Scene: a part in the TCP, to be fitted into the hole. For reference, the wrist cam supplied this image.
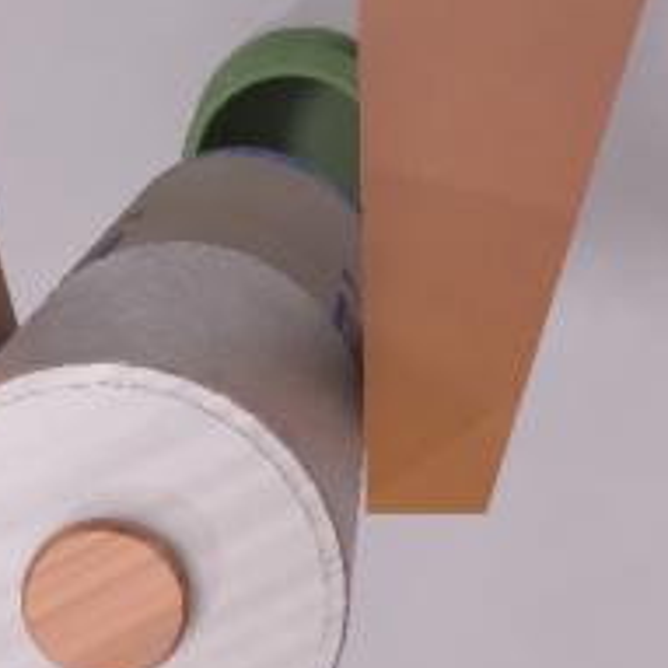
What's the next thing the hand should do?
It's lined up and straight, so push it straight in.
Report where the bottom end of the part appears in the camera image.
(244, 283)
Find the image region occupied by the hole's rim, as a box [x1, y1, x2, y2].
[195, 75, 386, 268]
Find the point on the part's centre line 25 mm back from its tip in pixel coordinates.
(211, 358)
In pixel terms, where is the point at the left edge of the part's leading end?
(109, 282)
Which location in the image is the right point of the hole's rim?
(387, 174)
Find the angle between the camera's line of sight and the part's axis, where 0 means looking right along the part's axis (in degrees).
12
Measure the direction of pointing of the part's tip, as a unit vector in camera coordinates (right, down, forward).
[0.05, -0.31, 0.95]
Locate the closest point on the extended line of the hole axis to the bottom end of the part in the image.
(244, 281)
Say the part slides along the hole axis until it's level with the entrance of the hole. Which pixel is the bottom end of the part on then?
(289, 175)
